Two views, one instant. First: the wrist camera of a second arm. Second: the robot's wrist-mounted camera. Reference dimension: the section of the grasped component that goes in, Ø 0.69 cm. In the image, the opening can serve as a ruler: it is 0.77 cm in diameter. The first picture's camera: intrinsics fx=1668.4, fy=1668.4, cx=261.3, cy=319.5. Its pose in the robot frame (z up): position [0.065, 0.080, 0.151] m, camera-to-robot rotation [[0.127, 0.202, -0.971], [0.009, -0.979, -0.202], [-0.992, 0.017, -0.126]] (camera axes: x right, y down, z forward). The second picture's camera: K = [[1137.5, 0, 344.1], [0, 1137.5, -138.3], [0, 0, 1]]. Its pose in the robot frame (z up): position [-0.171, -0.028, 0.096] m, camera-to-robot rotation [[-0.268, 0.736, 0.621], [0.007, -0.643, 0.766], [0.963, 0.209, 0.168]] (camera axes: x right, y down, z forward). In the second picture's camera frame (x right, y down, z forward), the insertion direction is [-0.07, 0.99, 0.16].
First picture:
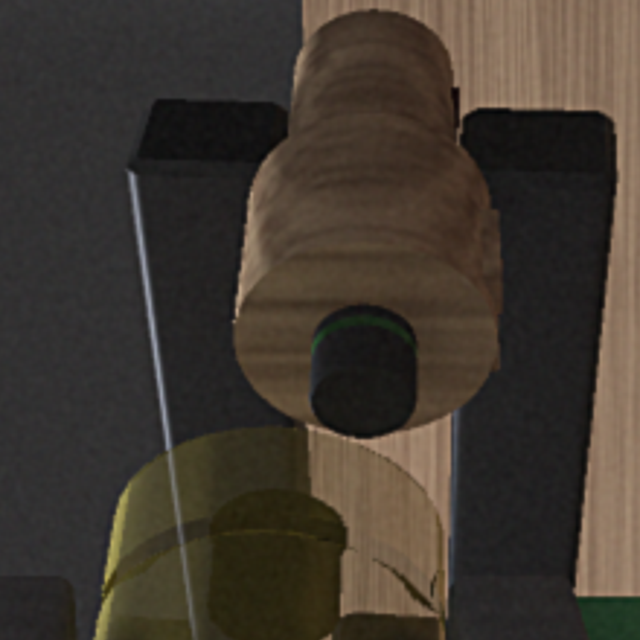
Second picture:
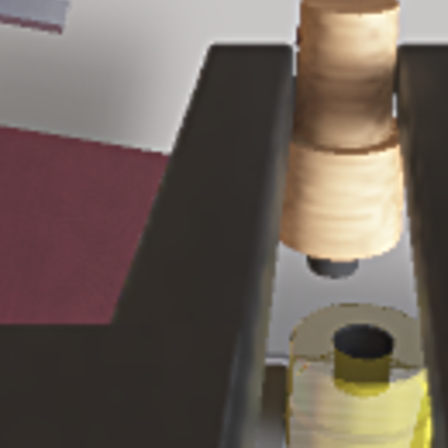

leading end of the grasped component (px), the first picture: (362, 403)
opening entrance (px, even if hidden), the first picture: (278, 535)
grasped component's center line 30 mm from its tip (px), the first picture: (372, 127)
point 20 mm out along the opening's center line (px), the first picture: (294, 311)
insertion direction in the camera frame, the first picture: [-0.06, 0.68, -0.73]
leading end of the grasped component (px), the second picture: (332, 265)
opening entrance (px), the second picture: (364, 341)
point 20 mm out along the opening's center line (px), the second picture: (375, 200)
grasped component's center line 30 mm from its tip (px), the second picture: (346, 50)
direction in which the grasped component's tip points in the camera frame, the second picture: [-0.06, 0.98, 0.16]
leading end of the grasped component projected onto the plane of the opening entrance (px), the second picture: (327, 333)
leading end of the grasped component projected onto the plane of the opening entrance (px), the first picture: (359, 521)

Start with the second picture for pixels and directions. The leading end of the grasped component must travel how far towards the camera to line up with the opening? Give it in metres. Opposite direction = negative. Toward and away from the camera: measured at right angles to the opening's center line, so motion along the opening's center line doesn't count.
0.001

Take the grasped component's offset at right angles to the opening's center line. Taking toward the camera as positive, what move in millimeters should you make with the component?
1 mm

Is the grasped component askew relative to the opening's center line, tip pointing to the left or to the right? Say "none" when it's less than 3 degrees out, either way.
none

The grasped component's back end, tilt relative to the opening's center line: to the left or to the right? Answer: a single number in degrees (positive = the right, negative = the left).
0

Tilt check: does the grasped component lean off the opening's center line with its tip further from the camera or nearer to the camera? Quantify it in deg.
0 degrees
